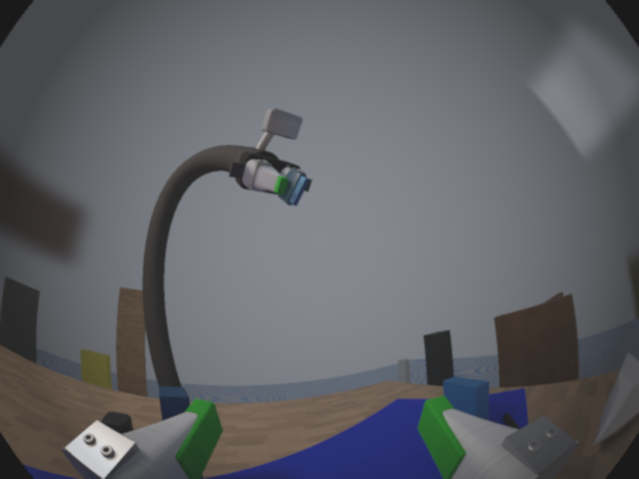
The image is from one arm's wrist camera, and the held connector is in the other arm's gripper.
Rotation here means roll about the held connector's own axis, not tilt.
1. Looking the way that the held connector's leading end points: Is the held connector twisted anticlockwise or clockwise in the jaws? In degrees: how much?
anticlockwise, 10°

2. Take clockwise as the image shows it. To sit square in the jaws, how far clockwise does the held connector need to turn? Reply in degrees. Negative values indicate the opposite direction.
-10

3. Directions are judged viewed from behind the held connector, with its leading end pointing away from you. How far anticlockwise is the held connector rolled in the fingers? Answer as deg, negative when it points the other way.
10

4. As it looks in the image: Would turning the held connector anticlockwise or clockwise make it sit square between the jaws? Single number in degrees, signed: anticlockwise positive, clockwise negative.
10
